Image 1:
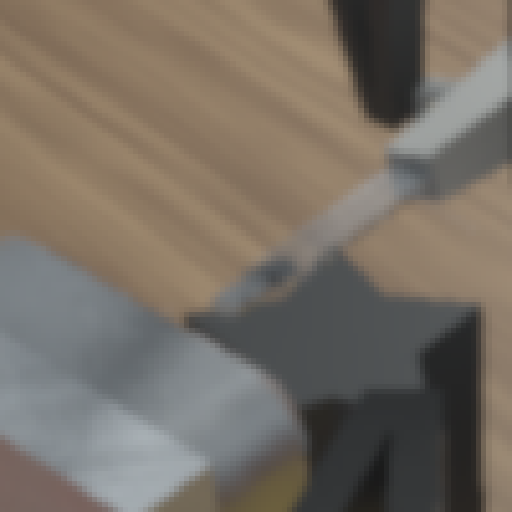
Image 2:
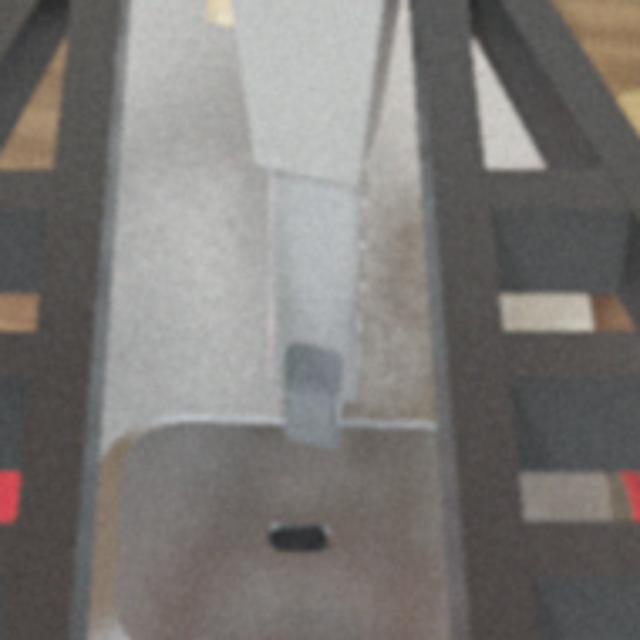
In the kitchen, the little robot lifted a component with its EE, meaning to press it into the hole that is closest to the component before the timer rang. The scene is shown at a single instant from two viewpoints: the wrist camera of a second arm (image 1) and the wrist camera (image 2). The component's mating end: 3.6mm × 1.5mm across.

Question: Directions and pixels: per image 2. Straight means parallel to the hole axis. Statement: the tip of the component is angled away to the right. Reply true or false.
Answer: true
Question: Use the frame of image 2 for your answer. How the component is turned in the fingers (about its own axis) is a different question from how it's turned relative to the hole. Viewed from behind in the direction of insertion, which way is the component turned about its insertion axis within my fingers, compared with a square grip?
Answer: Clockwise
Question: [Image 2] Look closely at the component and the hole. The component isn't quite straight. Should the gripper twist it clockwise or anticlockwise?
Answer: anticlockwise
